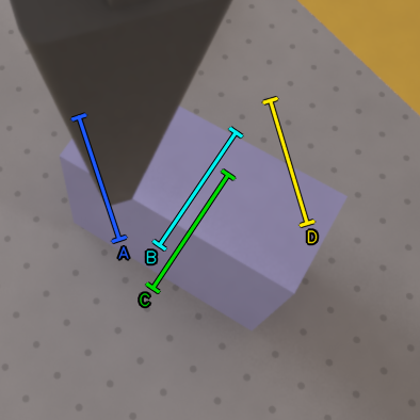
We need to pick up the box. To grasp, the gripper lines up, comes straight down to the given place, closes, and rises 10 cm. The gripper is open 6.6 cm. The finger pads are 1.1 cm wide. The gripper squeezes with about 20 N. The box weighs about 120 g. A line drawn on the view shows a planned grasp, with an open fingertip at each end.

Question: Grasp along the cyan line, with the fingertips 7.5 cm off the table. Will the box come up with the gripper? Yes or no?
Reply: Yes
